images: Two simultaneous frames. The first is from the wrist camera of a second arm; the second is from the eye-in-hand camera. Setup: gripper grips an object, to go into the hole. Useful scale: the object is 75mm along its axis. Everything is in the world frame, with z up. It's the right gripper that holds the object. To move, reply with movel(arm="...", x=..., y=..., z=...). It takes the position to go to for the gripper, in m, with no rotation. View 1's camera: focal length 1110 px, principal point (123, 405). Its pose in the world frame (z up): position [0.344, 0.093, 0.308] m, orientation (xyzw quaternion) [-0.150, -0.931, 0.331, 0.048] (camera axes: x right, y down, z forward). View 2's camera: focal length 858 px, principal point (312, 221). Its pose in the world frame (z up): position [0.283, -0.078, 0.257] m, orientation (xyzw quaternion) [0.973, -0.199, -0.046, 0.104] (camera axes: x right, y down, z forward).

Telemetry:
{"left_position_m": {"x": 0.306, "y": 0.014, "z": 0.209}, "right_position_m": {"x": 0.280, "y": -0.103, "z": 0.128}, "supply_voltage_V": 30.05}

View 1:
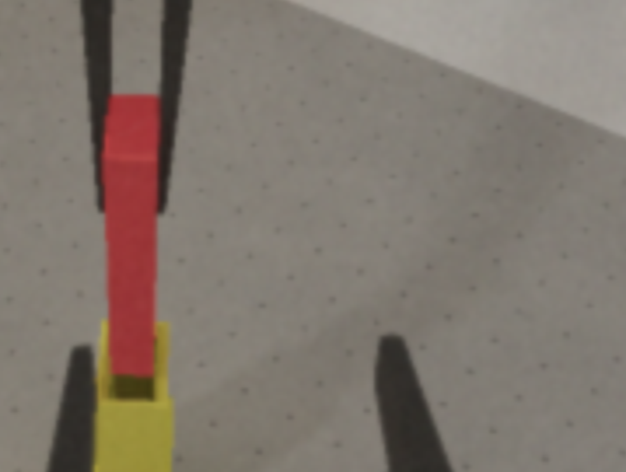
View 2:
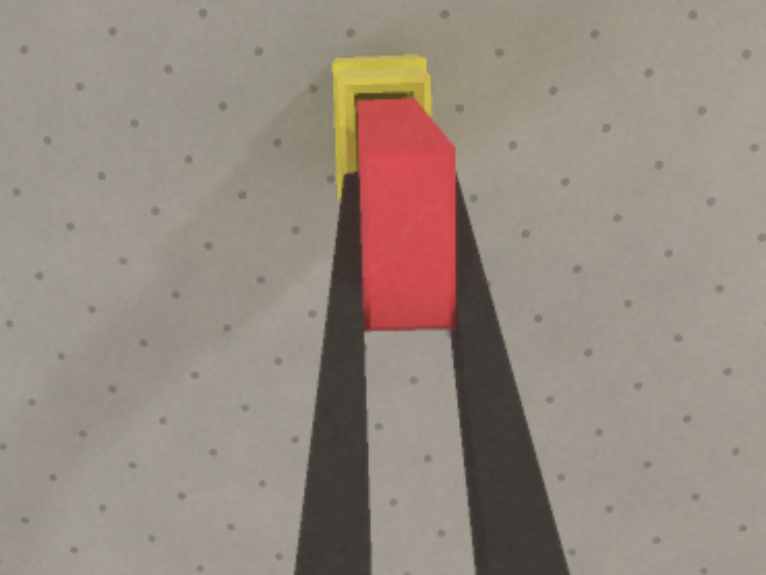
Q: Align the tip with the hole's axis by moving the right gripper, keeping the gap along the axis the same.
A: movel(arm="right", x=0.280, y=-0.103, z=0.128)
